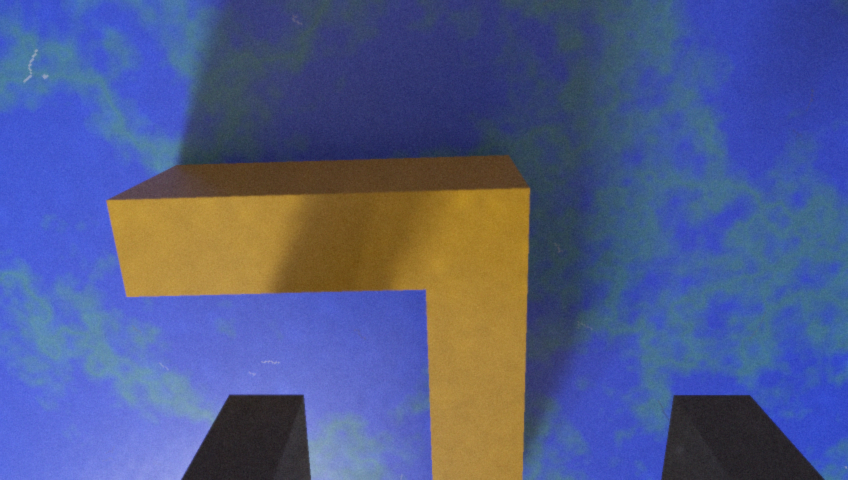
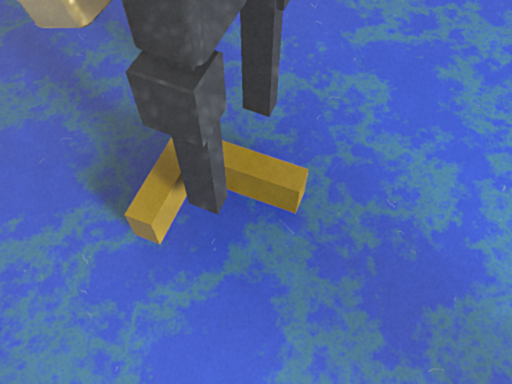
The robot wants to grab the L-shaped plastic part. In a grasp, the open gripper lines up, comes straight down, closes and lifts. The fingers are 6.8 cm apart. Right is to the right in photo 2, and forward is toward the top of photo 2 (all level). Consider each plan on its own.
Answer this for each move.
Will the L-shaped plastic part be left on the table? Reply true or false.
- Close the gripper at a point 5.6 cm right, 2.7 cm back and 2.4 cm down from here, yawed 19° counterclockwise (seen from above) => true
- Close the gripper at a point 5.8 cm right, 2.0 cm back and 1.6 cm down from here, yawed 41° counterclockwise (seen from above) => true
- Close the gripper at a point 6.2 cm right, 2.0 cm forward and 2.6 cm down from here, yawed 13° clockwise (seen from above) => true
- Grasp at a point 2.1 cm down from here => false
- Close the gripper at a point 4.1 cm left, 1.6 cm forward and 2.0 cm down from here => true
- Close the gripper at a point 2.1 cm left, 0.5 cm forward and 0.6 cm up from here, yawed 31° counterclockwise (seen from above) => true
